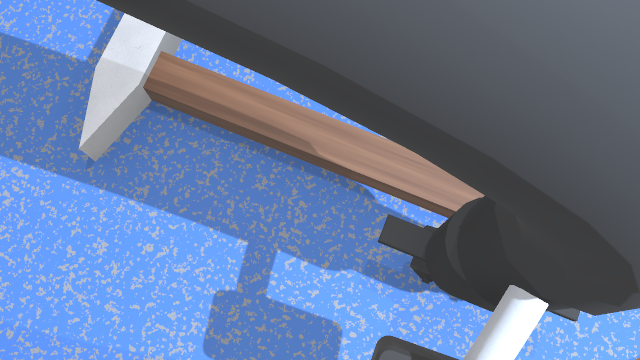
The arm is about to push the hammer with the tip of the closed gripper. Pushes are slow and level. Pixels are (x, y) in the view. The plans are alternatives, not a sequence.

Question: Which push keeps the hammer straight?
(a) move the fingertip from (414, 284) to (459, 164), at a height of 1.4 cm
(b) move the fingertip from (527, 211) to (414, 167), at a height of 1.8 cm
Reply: (b)
